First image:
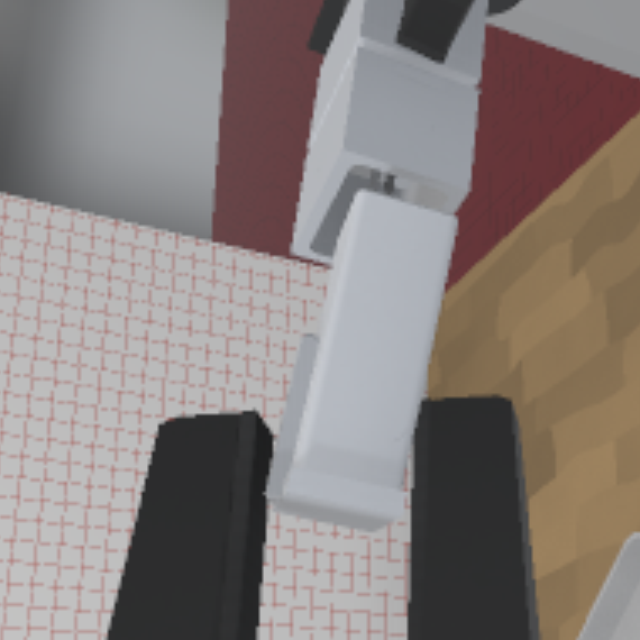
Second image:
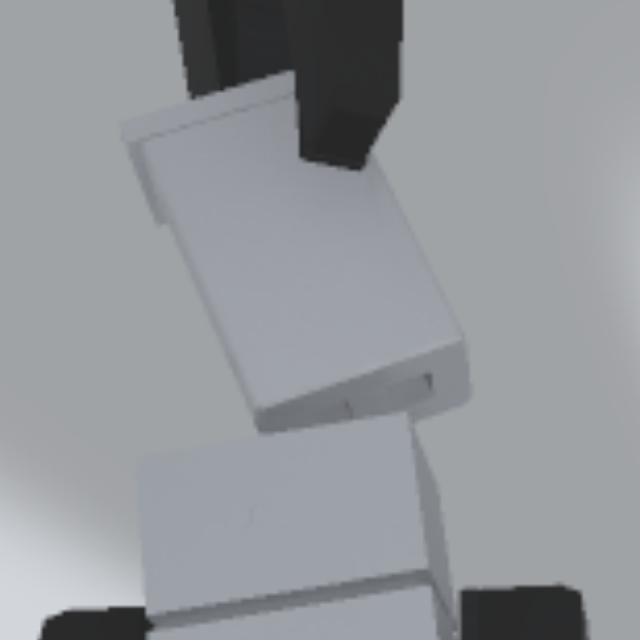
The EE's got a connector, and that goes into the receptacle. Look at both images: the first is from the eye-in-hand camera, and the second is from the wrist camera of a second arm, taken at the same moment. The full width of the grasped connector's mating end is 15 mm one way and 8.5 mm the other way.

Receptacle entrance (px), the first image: [376, 223]
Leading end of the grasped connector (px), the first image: [396, 227]
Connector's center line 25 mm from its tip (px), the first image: [334, 507]
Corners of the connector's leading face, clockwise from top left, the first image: [358, 185], [461, 215], [428, 264], [337, 239]
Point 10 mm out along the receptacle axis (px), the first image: [364, 317]
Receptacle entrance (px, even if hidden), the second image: [294, 472]
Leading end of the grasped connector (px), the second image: [369, 406]
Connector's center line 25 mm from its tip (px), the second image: [245, 138]
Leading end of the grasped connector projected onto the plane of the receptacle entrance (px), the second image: [375, 456]
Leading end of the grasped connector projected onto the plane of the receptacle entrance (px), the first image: [400, 191]
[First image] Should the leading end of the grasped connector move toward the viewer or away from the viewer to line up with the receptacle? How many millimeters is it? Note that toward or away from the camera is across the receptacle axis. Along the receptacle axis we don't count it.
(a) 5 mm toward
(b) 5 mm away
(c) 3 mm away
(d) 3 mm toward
b
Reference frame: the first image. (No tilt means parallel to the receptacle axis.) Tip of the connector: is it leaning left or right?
Right.
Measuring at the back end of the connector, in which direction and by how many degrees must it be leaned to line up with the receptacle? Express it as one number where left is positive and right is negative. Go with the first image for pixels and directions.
-5°
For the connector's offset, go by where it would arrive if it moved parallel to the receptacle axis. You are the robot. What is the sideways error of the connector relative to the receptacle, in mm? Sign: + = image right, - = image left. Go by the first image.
+2 mm
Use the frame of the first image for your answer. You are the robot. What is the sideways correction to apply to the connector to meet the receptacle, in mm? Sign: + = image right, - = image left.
-2 mm
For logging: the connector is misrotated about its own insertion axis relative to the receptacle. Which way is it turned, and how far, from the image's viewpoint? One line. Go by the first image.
counterclockwise 6 degrees
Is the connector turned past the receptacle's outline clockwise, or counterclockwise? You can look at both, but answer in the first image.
counterclockwise
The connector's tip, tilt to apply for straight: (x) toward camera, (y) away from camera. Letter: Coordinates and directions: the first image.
y
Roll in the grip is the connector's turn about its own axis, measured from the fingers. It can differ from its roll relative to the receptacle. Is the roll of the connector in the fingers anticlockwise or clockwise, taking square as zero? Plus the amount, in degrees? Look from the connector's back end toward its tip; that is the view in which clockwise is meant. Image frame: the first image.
Clockwise, 22°
